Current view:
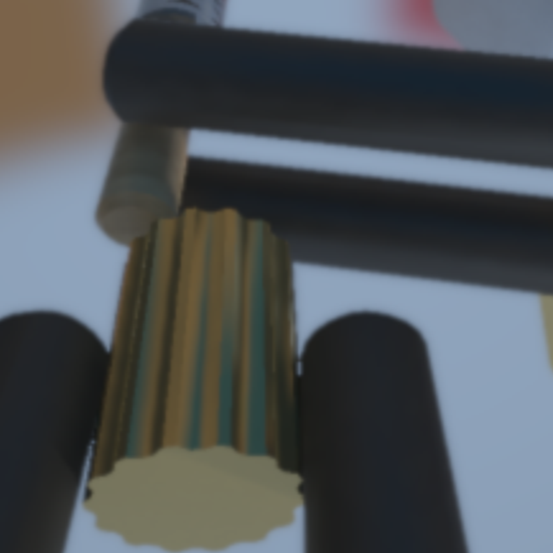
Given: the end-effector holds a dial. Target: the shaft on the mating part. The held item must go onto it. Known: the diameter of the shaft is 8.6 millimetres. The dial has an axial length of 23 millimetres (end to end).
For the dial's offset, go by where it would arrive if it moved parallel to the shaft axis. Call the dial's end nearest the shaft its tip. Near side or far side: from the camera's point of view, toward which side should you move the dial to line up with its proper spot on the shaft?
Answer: Near side
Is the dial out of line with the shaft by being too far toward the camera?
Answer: No
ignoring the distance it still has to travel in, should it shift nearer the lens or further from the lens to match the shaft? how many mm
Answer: nearer the lens, 0.9 mm
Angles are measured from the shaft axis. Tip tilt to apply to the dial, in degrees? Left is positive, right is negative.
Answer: -2°
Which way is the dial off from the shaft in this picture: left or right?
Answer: right
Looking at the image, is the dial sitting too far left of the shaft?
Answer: No
